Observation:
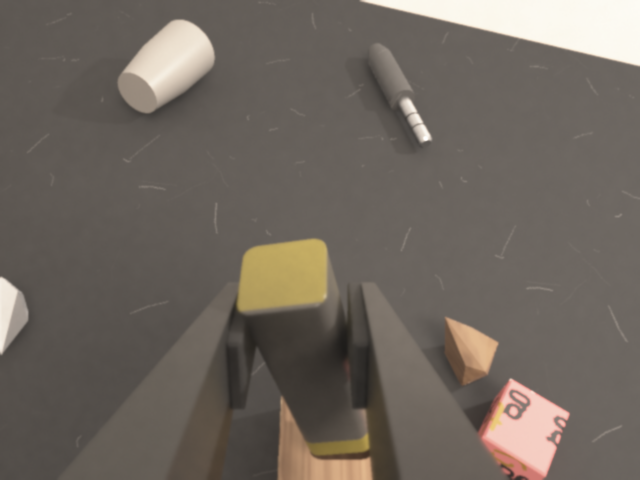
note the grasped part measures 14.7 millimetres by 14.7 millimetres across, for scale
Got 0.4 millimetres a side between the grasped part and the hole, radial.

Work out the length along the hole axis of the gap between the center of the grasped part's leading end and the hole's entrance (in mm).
7

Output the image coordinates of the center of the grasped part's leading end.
(339, 422)

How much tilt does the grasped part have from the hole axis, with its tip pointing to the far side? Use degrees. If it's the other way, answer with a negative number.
-2

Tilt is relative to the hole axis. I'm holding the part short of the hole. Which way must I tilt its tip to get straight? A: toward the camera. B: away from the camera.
B

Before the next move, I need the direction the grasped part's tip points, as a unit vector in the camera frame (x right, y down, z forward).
[0.20, 0.67, 0.72]

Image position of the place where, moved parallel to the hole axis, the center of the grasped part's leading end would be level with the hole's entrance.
(338, 434)

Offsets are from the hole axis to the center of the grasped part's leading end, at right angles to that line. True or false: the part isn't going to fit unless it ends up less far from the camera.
False

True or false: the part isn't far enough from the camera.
True

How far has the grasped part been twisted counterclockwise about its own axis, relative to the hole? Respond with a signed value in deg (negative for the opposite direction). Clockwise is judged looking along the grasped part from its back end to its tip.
0

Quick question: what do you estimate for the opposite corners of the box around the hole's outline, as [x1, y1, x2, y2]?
[308, 397, 374, 459]

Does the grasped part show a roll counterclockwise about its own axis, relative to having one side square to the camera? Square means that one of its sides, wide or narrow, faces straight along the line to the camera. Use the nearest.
no

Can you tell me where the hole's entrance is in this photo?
(340, 427)
